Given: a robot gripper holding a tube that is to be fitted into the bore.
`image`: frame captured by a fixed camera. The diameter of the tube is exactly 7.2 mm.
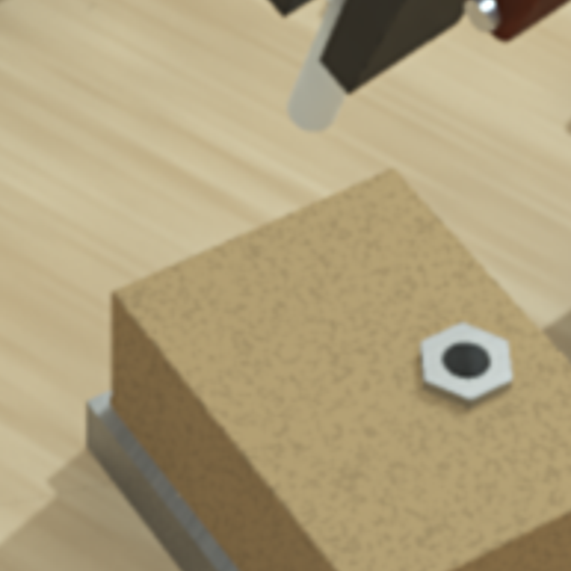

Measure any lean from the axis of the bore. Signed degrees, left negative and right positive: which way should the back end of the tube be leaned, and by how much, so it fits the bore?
-10°

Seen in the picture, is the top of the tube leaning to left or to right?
right

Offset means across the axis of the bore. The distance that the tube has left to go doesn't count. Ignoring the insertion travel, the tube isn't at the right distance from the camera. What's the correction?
Move it farther from the camera.

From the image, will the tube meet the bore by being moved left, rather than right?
No

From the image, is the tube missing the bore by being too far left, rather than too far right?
Yes

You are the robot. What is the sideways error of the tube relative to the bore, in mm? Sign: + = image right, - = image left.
-26.5 mm

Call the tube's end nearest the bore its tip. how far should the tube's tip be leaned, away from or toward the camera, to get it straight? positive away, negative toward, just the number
-17°

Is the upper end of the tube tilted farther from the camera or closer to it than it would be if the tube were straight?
closer
